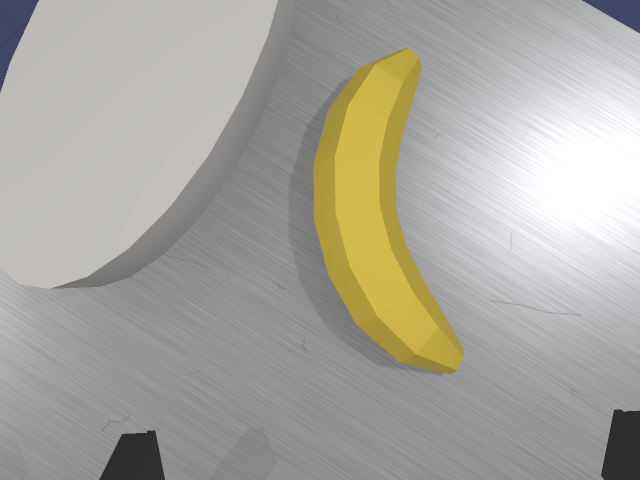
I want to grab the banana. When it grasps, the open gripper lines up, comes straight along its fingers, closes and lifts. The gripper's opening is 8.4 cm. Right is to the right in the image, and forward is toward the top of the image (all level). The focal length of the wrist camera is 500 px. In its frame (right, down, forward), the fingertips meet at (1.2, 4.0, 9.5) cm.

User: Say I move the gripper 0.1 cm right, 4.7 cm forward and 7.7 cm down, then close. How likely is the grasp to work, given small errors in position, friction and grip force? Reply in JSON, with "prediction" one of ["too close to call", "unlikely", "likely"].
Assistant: {"prediction": "unlikely"}

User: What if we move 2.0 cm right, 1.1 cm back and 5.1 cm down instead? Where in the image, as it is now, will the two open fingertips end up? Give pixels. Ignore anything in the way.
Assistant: (287, 437) and (577, 424)

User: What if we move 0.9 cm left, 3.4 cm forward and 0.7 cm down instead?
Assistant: (136, 283) and (537, 265)

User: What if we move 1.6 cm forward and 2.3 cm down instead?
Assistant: (194, 359) and (549, 342)

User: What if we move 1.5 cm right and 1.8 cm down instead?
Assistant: (254, 433) and (626, 416)
